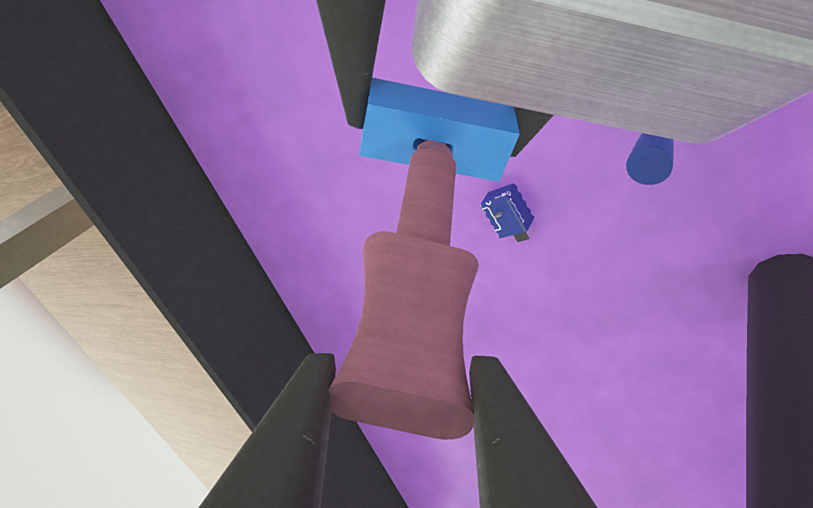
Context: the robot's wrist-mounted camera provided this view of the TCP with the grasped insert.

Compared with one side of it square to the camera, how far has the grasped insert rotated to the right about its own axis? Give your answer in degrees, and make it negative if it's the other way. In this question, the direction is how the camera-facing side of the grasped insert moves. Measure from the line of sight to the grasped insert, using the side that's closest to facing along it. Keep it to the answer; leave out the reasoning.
8
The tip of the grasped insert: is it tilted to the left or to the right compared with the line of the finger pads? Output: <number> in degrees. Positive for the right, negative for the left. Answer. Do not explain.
6
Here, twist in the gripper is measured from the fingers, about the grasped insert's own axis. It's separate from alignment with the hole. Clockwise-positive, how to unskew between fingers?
-12°
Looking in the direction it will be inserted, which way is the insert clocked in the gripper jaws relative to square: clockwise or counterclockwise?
Clockwise
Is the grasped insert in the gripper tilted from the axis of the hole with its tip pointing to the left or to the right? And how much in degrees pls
Right, 5°
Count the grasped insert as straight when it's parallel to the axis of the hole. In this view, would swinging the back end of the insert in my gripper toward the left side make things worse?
Yes
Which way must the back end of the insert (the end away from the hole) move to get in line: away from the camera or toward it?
Away from the camera
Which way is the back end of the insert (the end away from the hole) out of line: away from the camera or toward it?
Toward it
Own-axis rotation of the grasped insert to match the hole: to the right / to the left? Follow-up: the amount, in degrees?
0°
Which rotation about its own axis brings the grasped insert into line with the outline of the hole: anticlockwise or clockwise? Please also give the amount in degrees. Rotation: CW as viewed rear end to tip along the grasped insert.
0°
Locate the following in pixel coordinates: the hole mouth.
(433, 147)
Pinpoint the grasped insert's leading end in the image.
(435, 143)
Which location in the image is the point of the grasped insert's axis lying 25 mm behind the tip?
(429, 189)
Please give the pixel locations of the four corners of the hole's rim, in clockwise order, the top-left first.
(415, 138), (454, 145), (450, 156), (412, 149)
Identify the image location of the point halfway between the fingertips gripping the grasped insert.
(402, 363)
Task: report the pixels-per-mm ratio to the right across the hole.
3.1
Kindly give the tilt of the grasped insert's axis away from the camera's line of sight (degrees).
31°
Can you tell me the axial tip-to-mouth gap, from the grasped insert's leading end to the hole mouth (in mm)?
1.1 mm
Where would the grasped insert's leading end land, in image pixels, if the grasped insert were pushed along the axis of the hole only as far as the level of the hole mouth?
(435, 141)
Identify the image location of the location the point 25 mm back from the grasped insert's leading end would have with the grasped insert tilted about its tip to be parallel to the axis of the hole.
(437, 193)
